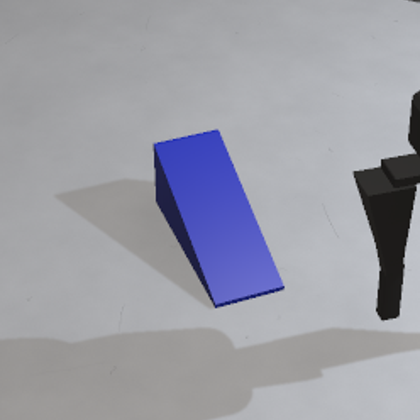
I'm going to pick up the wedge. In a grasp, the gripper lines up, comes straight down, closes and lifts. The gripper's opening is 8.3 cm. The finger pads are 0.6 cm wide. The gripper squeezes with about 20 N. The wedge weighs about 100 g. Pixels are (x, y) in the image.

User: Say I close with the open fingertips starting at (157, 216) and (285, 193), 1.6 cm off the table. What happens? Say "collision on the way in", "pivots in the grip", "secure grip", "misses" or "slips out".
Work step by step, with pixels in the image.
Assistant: Way in: clear.
The fingers overlap it by 1.7 cm from their tips.
Width at the pads: 4.2 cm
Once gripped, the pads press on it head-on.
Weight: about 100 g
Center of mass: (207, 209), 0.2 cm horizontally from the middle of where it's gripped
The pads can hold that.
Answer: secure grip
